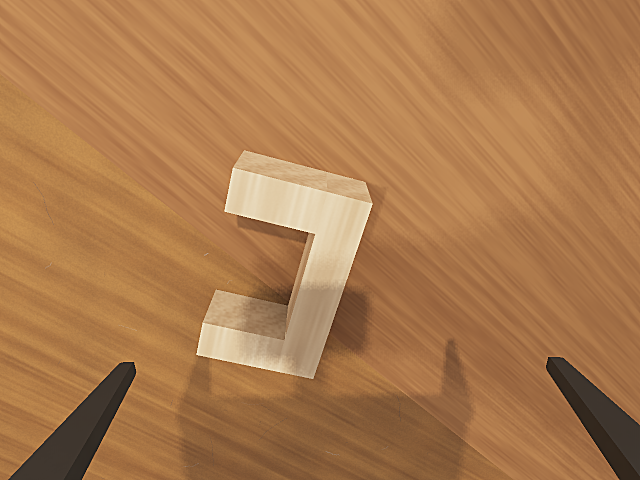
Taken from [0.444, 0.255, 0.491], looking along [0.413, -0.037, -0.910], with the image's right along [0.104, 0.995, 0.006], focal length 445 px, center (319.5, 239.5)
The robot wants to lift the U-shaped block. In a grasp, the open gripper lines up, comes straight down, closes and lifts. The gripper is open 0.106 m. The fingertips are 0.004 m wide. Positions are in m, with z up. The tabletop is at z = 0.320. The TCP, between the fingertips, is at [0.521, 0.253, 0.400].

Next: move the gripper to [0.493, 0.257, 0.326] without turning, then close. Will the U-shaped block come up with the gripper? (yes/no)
no
